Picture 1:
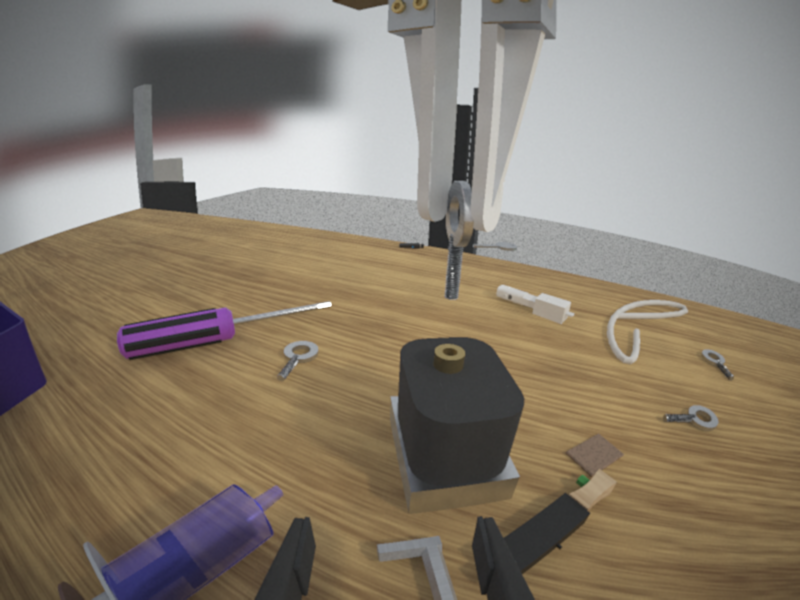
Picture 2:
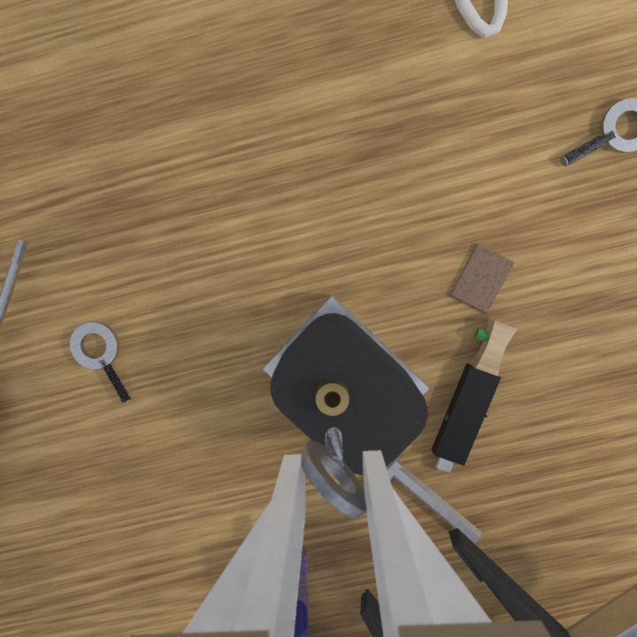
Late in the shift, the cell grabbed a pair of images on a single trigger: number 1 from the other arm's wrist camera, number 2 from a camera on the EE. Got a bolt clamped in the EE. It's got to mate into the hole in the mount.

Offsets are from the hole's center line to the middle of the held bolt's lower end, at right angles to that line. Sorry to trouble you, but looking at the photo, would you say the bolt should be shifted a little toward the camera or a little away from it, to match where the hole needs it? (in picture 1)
away

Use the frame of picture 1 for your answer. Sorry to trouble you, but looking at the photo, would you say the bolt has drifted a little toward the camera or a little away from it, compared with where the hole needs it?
toward

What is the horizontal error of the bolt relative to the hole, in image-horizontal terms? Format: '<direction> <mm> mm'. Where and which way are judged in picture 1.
left 1.7 mm

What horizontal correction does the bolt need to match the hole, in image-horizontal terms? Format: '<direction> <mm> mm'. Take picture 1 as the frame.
right 1.7 mm
